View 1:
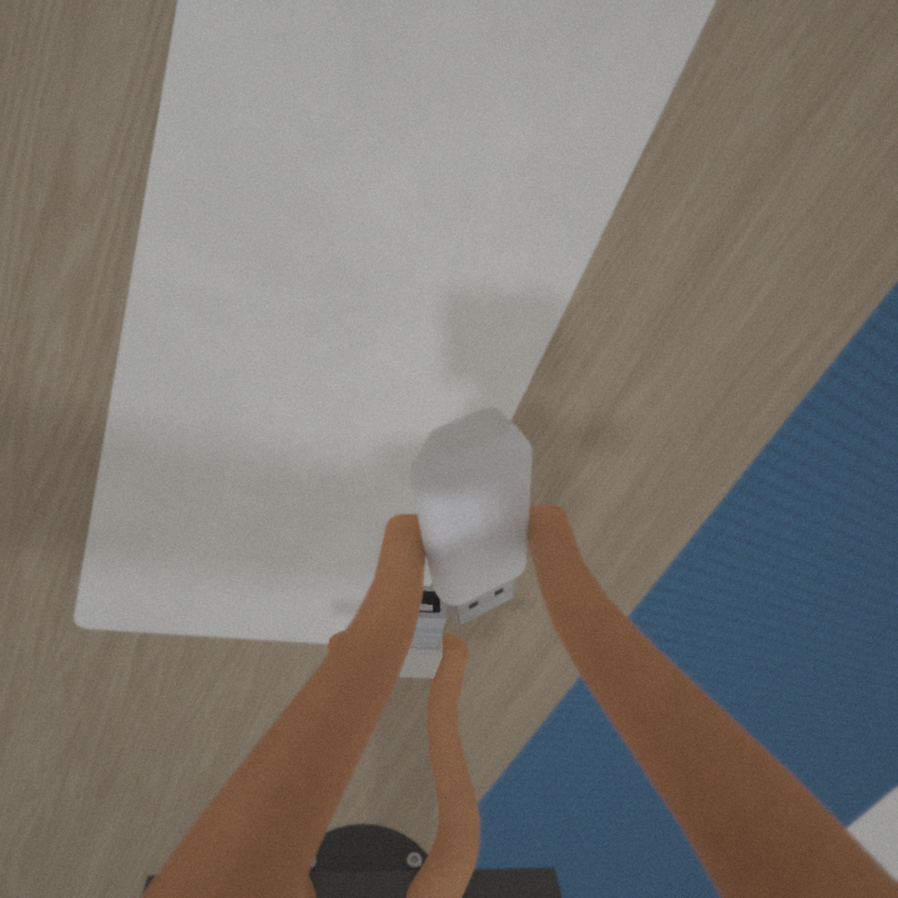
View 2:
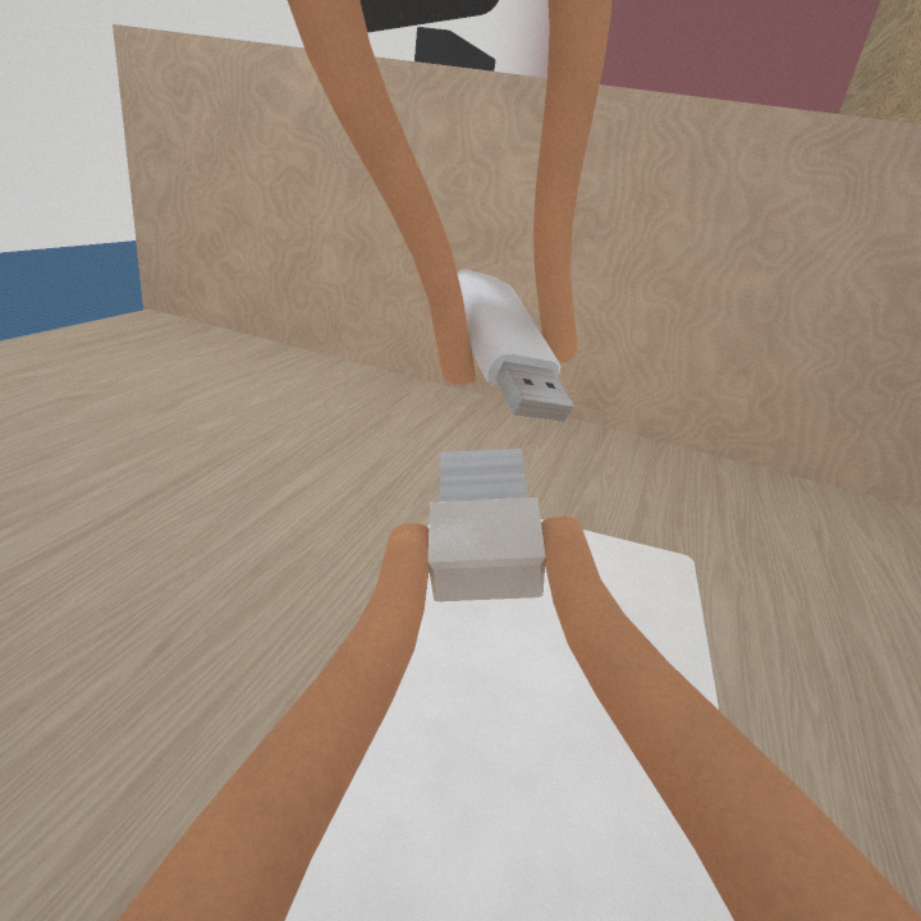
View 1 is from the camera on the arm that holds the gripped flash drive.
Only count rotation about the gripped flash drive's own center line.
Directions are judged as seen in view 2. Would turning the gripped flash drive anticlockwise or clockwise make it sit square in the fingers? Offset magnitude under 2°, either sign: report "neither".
Anticlockwise

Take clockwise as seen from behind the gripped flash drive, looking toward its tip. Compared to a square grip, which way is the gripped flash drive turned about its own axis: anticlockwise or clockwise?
Anticlockwise

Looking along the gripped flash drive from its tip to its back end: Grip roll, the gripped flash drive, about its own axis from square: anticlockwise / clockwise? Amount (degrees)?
25° clockwise
